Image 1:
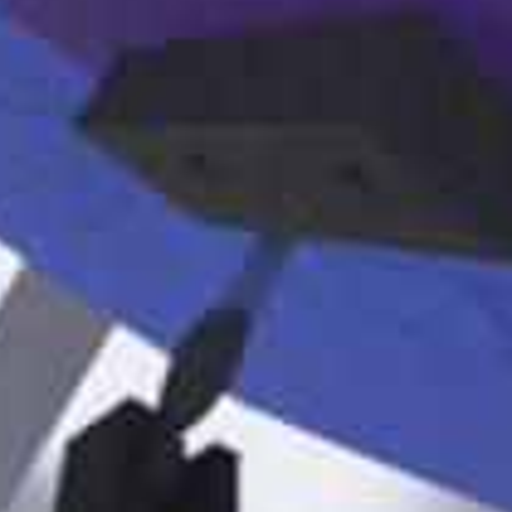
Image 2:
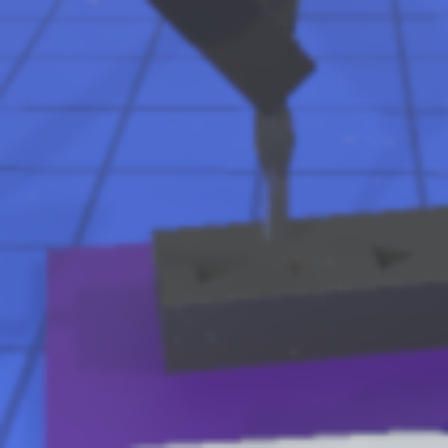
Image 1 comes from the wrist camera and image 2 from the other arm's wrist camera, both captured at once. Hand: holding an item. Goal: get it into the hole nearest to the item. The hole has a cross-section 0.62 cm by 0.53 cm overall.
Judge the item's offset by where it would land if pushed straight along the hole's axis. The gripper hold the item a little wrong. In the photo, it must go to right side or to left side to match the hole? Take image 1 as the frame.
Left side
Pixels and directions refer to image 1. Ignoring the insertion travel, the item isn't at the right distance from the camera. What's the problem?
It's too close to the camera.
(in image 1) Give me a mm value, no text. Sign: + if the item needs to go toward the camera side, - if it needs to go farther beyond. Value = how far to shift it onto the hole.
-3.7
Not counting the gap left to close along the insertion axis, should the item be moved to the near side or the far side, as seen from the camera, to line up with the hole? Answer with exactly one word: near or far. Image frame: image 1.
far
